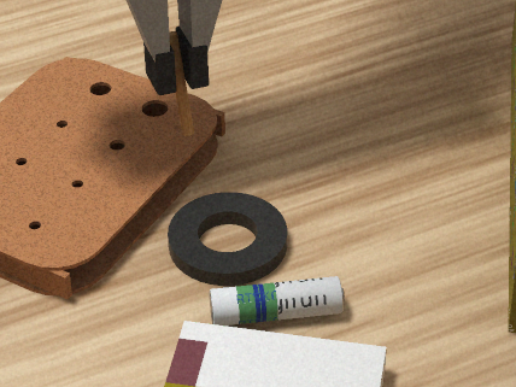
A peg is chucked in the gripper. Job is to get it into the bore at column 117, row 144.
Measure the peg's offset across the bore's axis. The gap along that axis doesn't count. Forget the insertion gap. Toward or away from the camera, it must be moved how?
Away from the camera
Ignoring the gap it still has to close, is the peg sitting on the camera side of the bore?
Yes
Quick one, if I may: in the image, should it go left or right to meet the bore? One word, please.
left
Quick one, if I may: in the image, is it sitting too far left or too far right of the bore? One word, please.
right
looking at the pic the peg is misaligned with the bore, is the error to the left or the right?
to the right
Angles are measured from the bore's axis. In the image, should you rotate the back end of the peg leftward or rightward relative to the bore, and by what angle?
Rightward, 6.0°
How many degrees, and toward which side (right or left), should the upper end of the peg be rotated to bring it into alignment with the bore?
6.0° to the right
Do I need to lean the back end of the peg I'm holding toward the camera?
Yes.
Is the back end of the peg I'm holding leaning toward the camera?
No.
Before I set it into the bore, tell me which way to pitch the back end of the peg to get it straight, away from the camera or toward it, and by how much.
Toward the camera by 15.7°
